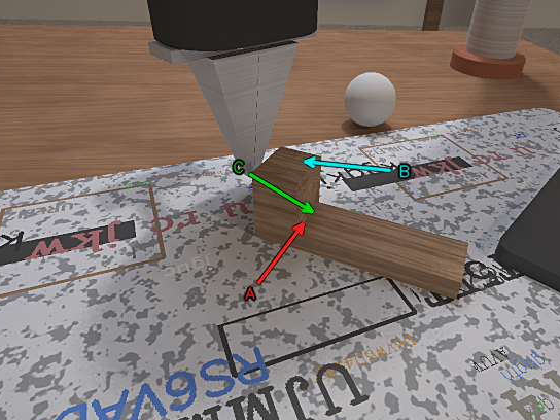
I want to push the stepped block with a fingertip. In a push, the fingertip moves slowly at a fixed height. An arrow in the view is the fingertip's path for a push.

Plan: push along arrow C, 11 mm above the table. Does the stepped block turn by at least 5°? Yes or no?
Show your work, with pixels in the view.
The push goes from (250, 174) to (311, 211).
In the view, it goes mostly right.
The center of mass is at (332, 220).
The push's line passes through the center of mass.
Pushing right, through the center of mass, slides it with almost no turn.
Answer: No
